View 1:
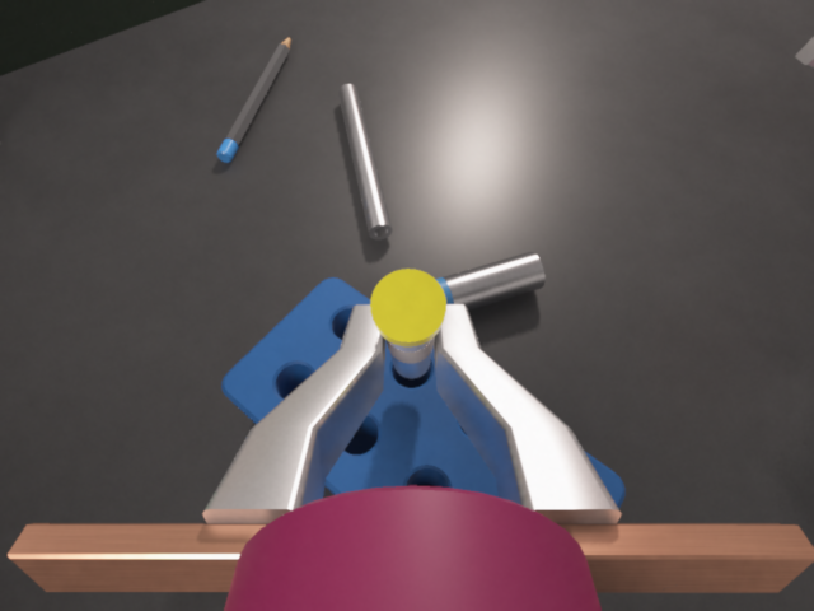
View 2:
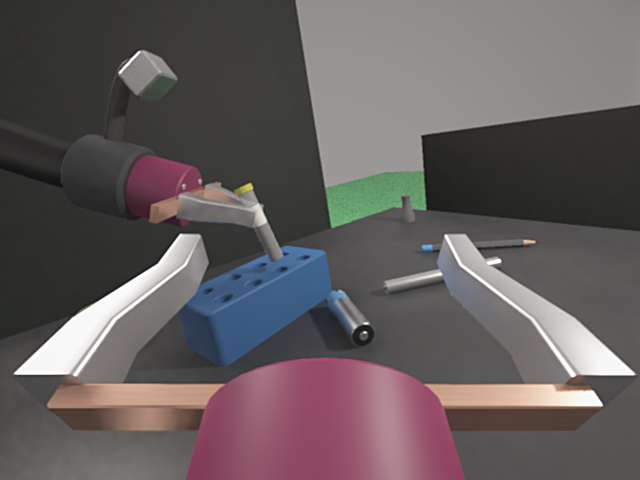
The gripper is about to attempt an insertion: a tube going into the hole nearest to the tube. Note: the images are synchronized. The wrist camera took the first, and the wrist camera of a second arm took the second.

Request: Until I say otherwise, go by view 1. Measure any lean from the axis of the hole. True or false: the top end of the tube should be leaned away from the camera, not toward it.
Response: True
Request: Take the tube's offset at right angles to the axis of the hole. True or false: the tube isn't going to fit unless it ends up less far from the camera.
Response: False
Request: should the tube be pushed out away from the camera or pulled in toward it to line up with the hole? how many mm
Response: pushed out away from the camera, 0.9 mm
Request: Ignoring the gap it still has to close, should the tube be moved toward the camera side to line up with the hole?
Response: No
